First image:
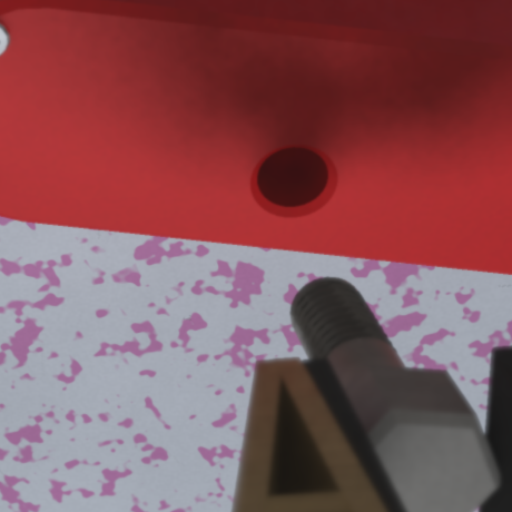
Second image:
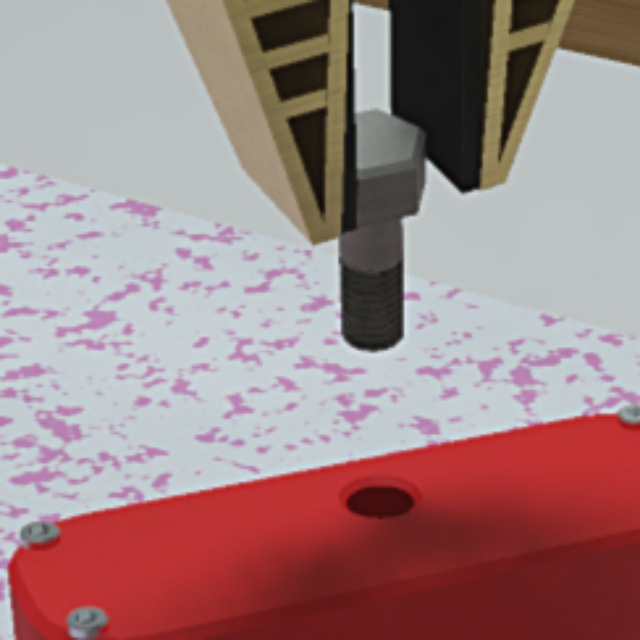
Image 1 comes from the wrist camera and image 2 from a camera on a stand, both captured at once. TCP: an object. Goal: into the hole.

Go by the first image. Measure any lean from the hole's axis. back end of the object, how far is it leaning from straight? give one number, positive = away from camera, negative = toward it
-8°
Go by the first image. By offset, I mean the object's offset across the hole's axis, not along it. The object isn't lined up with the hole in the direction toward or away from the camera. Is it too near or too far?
Too far
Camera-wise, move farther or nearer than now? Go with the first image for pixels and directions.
Nearer
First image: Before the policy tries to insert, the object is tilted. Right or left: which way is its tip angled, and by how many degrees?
Left, 7 degrees
